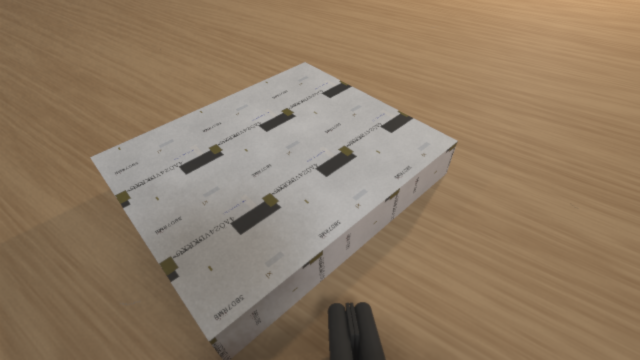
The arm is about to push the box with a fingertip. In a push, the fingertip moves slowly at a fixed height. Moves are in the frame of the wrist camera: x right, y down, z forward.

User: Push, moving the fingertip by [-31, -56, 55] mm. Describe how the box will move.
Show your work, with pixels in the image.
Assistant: The push goes from [349, 322] to [286, 182].
In the image, it goes mostly up.
The center of mass is at [277, 165]. Projected to the push's height, it's at [278, 169].
The push's line passes through the center of mass.
Pushing up, through the center of mass, slides it with almost no turn.
Answer: It slides along with almost no turn.

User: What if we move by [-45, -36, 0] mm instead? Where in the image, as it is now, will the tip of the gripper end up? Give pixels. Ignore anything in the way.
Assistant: [237, 233]
